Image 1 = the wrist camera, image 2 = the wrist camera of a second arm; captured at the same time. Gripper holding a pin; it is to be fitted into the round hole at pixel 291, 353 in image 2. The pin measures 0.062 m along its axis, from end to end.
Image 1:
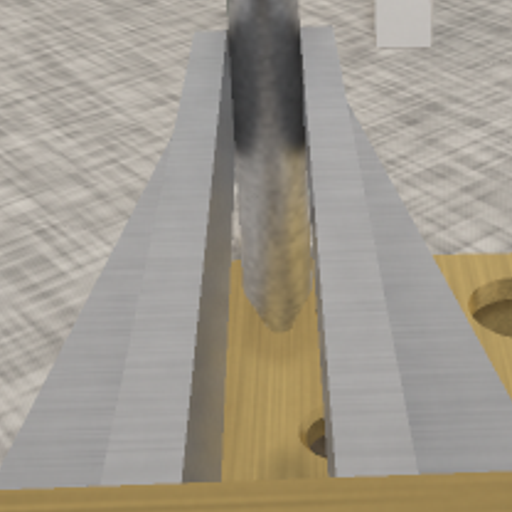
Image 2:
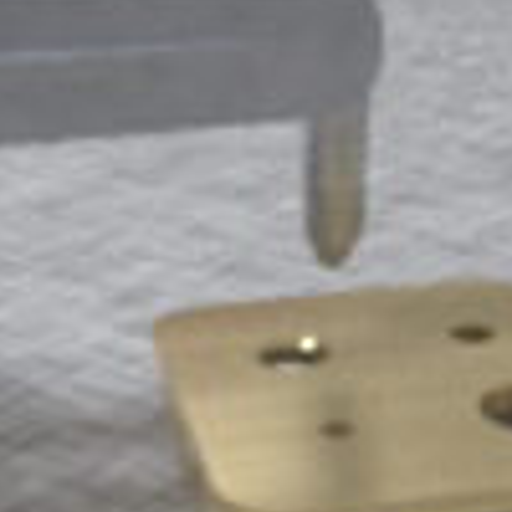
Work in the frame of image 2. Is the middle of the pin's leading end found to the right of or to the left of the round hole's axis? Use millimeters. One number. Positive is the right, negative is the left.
+6.8

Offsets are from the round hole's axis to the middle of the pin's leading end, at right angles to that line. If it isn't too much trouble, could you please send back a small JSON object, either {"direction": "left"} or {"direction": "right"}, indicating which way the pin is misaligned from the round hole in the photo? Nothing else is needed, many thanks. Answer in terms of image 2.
{"direction": "right"}

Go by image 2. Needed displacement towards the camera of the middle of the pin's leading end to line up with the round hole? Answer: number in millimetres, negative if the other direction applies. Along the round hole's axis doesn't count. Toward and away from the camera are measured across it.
+10.6

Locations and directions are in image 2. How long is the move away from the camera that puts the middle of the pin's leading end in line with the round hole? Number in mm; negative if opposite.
-10.6
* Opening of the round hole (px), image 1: [342, 430]
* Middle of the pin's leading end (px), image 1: [279, 325]
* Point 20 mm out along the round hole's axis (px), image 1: [337, 307]
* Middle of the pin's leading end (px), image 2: [331, 264]
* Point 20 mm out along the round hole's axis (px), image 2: [289, 236]
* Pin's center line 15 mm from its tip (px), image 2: [334, 176]
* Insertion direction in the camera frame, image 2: [0.05, 0.90, 0.44]
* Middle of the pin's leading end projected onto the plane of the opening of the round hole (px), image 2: [331, 329]
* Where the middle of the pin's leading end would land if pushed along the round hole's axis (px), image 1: [283, 393]

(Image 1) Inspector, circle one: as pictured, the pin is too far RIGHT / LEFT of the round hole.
Left
